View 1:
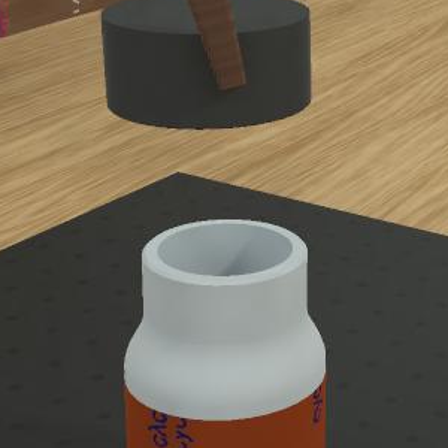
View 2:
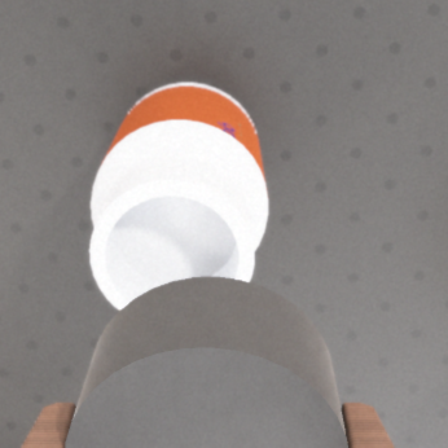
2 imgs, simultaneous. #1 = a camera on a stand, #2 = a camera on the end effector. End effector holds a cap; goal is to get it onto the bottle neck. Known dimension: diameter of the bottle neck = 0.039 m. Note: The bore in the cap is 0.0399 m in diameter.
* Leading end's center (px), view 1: (211, 100)
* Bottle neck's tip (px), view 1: (225, 248)
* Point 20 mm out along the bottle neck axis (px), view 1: (225, 170)
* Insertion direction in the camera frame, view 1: [-0.07, 0.94, 0.33]
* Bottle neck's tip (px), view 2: (172, 258)
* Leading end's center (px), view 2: (212, 382)
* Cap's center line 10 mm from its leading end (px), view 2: (209, 421)
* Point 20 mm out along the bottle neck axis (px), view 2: (165, 303)
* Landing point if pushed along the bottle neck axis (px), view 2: (214, 273)
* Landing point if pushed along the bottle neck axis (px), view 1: (213, 266)

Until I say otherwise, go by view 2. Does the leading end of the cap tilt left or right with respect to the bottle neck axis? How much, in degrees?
1.2 degrees right

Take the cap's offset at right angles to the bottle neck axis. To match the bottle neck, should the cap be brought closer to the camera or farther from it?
Closer

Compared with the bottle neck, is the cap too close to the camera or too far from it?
Too far

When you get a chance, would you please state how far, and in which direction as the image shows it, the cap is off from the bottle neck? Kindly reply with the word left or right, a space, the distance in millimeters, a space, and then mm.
right 10 mm

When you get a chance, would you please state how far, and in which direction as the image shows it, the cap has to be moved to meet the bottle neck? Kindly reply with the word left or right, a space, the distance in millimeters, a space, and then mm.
left 10 mm

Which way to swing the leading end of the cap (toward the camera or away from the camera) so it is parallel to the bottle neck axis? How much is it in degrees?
1.6 degrees away

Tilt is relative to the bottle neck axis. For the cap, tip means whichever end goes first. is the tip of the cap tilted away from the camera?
no

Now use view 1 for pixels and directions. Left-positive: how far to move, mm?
-3 mm

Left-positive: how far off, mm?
3 mm
